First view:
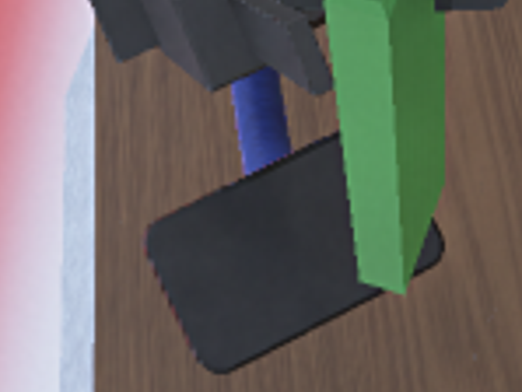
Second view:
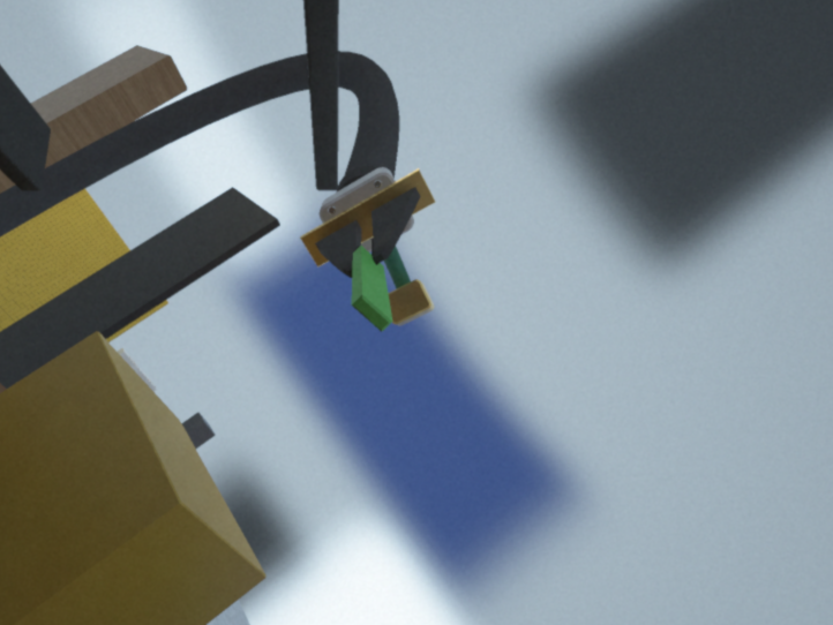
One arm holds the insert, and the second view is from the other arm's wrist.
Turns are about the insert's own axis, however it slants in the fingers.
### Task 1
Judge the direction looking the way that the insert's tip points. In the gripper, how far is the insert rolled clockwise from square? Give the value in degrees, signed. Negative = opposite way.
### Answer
18
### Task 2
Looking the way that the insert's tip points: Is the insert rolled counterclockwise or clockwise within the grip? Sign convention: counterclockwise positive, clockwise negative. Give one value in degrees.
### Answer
-18
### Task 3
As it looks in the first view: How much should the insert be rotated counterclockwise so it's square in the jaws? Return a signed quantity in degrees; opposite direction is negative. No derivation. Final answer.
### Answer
18
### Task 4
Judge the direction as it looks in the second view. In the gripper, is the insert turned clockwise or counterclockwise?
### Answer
Counterclockwise
